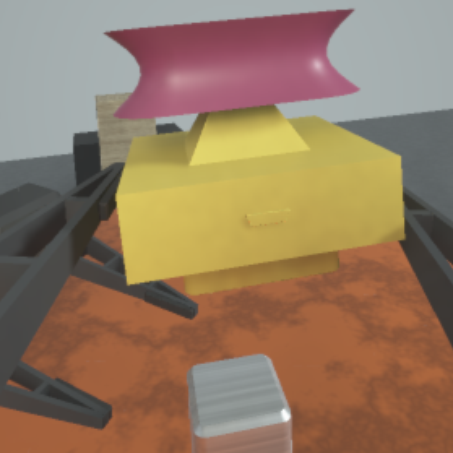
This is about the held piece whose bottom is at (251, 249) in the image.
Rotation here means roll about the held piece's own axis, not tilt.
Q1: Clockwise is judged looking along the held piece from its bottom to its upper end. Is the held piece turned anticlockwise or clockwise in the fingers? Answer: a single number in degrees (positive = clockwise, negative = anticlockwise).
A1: 10.9
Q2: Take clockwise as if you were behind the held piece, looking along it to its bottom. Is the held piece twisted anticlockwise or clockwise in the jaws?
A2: Anticlockwise
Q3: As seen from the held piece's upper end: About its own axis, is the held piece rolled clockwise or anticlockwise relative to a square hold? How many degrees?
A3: Anticlockwise, 10.9 degrees
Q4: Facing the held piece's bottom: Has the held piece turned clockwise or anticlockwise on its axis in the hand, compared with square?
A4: Clockwise
